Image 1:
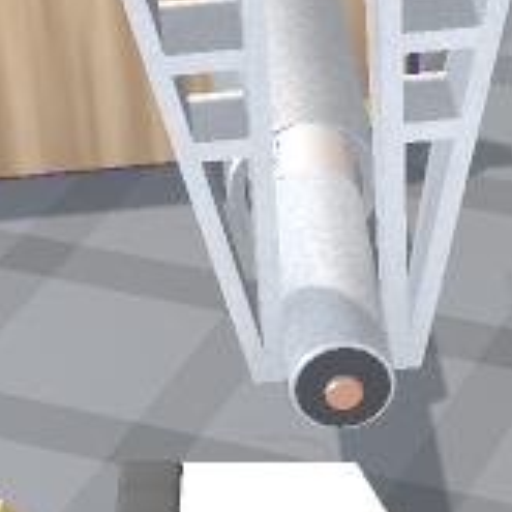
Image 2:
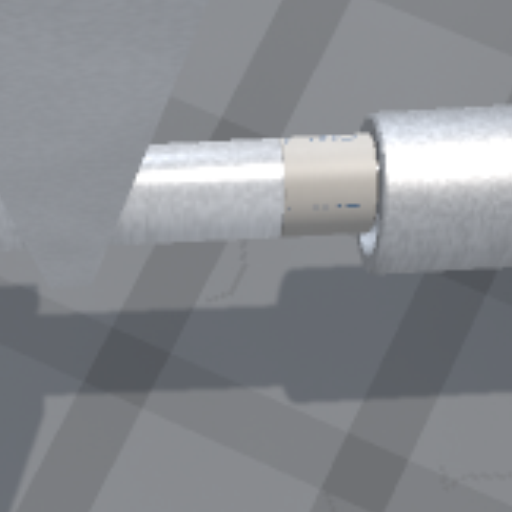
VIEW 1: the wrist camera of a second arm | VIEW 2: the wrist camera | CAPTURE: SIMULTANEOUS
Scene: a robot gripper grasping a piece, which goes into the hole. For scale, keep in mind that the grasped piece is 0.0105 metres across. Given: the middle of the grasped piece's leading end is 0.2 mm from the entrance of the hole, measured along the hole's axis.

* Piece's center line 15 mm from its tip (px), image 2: [233, 190]
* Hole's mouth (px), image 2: [367, 195]
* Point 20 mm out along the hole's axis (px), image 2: [187, 205]
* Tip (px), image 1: [307, 162]
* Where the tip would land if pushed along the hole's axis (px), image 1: [306, 161]
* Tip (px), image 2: [371, 183]
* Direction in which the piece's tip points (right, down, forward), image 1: [-0.07, -0.59, 0.80]
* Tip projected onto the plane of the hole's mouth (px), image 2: [373, 183]
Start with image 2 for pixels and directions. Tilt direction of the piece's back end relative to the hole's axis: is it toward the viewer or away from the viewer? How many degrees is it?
1 deg away
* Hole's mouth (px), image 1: [304, 189]
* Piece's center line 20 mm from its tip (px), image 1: [322, 258]
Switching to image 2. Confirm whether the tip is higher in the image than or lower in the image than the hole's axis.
Higher
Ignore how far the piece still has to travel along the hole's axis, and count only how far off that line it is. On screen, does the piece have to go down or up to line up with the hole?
Down
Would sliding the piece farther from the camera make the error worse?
No
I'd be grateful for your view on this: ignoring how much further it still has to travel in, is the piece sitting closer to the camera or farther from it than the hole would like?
closer
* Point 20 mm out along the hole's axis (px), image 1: [321, 283]
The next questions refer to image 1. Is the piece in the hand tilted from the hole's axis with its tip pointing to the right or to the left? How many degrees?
1 deg right
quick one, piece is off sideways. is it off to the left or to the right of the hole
to the right
